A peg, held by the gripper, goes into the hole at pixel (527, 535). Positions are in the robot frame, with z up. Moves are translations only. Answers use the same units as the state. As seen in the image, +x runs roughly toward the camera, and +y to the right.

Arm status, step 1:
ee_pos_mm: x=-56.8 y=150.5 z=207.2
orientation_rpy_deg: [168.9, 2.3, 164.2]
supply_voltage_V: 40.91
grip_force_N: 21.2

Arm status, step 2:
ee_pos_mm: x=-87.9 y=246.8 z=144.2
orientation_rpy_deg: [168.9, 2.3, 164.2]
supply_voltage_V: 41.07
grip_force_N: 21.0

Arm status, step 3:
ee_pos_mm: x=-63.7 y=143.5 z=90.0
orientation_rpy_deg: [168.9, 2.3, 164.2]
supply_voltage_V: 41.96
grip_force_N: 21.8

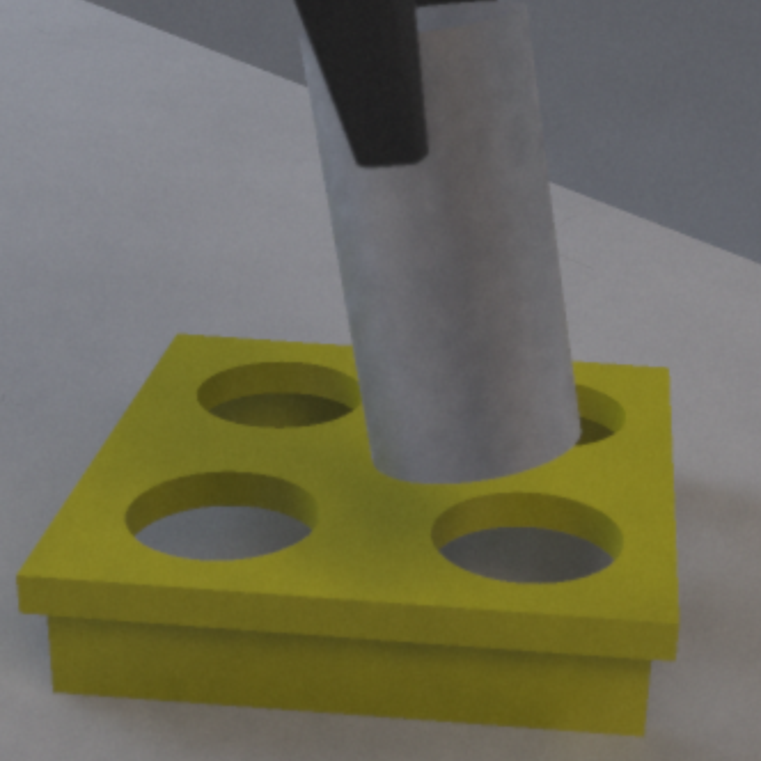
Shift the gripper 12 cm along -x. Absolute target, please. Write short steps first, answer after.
Now at x=-63.7 y=143.5 z=90.0
Move by x=-120.0 y=0.0 z=0.0
x: -63.7 - 120.0 = -183.7
y: 143.5 + 0.0 = 143.5
z: 90.0 + 0.0 = 90.0
=> x=-183.7 y=143.5 z=90.0
